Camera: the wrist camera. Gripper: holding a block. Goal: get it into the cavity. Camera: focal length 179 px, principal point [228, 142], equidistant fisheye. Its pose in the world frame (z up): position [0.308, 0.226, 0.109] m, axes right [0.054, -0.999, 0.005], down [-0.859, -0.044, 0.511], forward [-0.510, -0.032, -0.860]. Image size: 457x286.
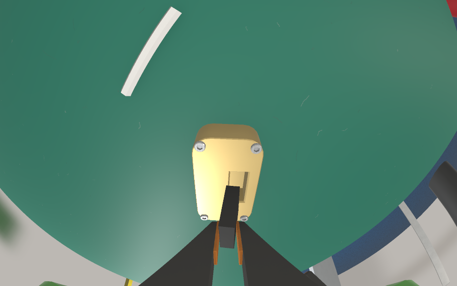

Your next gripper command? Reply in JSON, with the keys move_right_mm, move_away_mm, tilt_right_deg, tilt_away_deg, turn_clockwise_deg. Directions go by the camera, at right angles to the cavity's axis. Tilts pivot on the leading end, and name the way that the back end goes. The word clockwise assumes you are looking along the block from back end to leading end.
{"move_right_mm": 3.8, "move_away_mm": -6.5, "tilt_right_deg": 7, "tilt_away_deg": 1, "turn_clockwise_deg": 3}

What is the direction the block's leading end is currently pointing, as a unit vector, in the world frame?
[-0.01, -0.13, -0.99]

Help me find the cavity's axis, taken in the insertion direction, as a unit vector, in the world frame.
[0.00, 0.00, -1.00]

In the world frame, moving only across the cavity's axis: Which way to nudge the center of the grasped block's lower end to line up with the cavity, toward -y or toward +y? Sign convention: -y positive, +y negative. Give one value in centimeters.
0.30

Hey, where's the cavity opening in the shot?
[237, 188]

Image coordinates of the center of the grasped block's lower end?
[232, 198]

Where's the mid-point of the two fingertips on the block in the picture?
[227, 226]

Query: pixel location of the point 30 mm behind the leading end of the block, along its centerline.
[227, 234]

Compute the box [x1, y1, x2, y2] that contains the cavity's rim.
[228, 172, 248, 201]

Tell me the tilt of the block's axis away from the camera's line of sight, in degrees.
48°

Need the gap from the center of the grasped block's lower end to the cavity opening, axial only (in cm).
0.39 cm

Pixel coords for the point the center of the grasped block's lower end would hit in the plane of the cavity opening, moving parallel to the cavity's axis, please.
[232, 194]

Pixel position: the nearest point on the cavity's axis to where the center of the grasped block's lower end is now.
[237, 192]
